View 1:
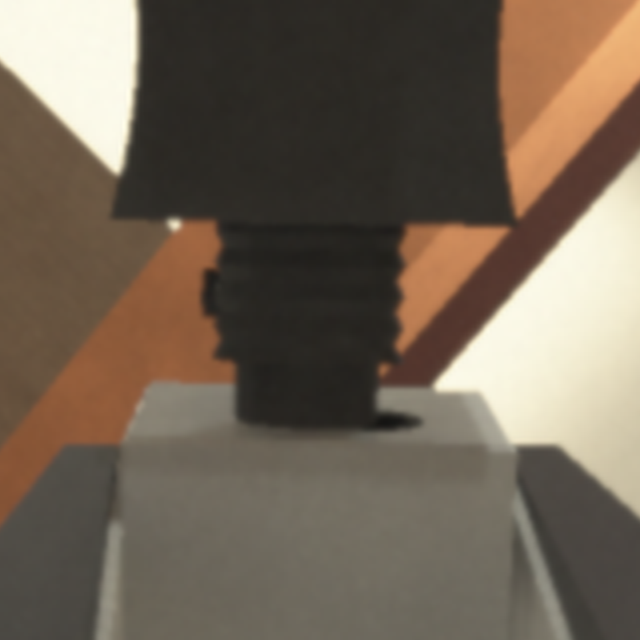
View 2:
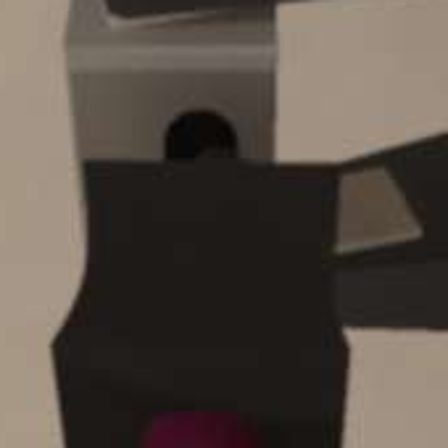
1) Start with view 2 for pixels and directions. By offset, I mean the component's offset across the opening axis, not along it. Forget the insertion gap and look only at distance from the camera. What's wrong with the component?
Too far from the camera.
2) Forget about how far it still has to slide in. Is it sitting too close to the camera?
No
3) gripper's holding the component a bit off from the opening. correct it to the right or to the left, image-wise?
to the left
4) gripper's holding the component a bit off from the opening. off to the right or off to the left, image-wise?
to the right
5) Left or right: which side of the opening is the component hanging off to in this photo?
right
